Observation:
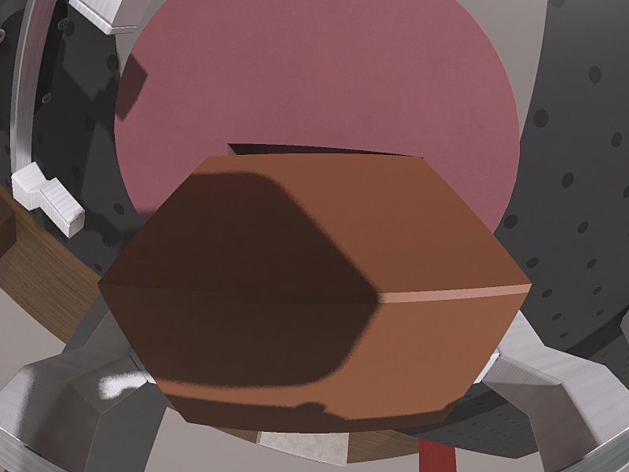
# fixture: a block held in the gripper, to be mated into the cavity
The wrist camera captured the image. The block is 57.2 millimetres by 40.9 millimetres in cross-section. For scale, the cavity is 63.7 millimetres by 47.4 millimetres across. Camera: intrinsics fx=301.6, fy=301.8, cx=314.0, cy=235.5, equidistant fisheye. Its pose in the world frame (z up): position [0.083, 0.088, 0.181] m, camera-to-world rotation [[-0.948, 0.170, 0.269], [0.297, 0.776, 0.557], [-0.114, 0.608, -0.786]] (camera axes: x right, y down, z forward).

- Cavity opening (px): (320, 210)
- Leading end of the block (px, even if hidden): (314, 220)
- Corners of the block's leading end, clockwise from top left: (212, 158), (416, 158), (397, 272), (231, 272)
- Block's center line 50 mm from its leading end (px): (314, 374)
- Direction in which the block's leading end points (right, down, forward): [0.00, -0.53, 0.85]
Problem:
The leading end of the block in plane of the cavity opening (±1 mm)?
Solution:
No
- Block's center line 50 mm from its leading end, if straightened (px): (281, 384)
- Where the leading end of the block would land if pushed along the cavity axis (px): (320, 191)
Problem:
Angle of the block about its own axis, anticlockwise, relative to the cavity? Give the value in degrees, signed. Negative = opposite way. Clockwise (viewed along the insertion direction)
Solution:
2
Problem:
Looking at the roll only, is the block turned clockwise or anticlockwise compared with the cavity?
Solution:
Anticlockwise
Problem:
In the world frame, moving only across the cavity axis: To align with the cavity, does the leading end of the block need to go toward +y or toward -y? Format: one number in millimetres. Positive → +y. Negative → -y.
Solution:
7
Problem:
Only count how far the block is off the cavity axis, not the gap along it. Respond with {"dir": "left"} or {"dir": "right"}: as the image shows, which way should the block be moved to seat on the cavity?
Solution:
{"dir": "right"}
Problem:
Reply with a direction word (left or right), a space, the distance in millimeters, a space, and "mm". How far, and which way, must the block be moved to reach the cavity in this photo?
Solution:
right 1 mm
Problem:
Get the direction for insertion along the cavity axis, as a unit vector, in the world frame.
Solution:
[0.00, 0.00, -1.00]
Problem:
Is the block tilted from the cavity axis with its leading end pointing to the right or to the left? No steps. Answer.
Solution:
Left
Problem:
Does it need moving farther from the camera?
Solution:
Yes.
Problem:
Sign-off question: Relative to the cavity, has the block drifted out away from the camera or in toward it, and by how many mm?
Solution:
In toward the camera, 8 mm
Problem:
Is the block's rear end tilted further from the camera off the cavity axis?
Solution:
No
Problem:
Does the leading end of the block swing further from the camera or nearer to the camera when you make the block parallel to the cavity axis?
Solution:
Nearer
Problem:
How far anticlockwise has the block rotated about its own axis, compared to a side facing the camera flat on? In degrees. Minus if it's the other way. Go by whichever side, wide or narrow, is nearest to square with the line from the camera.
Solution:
0
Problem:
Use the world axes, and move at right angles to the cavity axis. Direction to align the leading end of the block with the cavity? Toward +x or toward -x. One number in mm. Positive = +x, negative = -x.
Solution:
2
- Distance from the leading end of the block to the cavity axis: 8 mm
